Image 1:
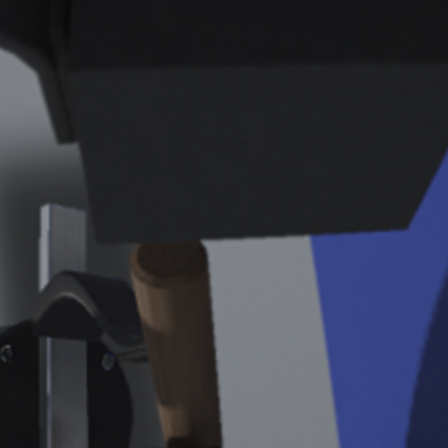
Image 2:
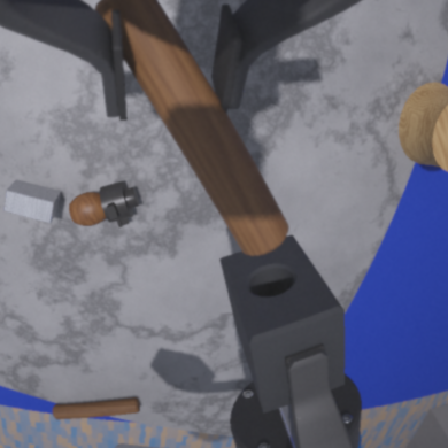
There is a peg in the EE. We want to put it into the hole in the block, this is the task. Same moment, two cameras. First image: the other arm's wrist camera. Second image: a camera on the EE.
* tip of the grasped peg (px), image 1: (168, 253)
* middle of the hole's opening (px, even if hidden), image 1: (249, 167)
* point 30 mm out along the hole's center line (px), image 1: (236, 250)
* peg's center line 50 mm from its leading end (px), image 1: (187, 389)
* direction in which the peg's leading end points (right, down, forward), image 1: [-0.08, -0.77, -0.63]
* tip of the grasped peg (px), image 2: (267, 240)
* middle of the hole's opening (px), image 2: (271, 279)
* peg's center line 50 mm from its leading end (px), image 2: (182, 96)
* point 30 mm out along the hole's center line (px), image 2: (257, 208)
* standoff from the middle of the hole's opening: 27 mm
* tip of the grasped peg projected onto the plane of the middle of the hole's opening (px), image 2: (277, 305)
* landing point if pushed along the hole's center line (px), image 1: (167, 179)
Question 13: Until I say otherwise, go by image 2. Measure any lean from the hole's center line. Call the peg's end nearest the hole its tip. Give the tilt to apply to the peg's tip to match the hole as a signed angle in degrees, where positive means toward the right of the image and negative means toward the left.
-16.0°
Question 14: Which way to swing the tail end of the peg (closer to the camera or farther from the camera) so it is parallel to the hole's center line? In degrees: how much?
closer, 1.5°
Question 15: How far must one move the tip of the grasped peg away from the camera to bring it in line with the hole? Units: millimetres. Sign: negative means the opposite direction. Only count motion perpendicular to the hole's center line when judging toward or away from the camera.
14
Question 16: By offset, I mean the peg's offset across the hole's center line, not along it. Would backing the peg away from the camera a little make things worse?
No
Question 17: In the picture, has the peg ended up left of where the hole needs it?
No
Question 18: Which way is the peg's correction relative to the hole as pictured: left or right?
Left
